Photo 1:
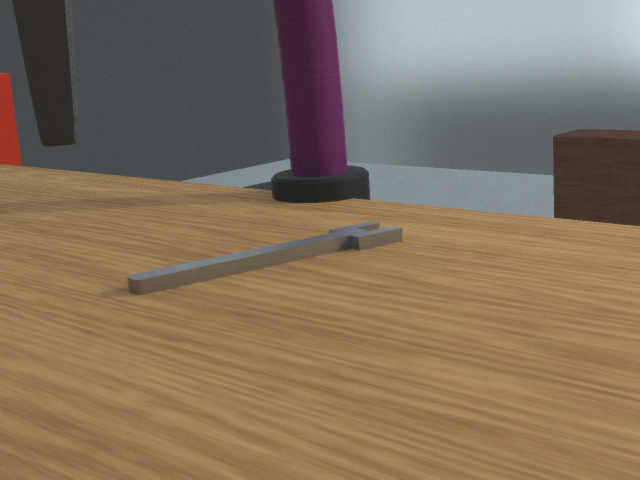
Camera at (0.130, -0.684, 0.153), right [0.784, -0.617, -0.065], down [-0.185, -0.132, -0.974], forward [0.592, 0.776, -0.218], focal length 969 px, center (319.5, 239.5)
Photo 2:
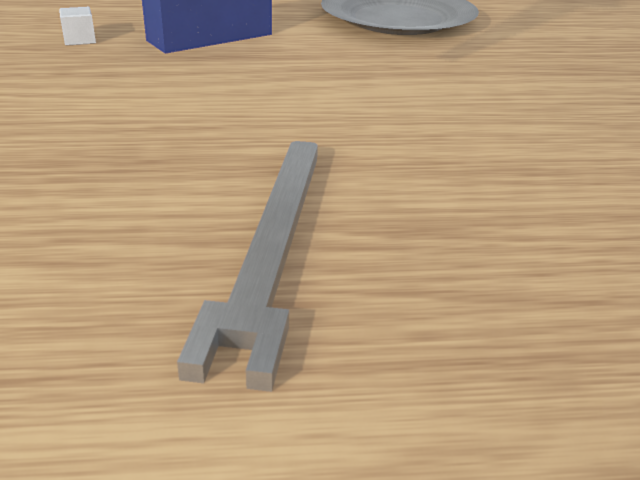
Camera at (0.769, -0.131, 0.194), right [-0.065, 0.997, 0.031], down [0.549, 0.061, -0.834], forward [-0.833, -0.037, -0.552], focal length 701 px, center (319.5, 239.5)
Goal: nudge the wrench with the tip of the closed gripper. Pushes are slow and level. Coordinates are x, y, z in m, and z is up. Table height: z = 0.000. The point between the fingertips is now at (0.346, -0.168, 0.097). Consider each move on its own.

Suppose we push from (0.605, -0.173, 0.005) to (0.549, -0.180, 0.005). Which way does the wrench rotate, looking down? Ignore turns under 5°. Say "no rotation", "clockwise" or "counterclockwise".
no rotation

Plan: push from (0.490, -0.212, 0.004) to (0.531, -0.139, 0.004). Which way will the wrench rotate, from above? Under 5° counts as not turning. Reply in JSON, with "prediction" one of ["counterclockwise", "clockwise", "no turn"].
{"prediction": "counterclockwise"}

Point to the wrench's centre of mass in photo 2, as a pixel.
(270, 246)
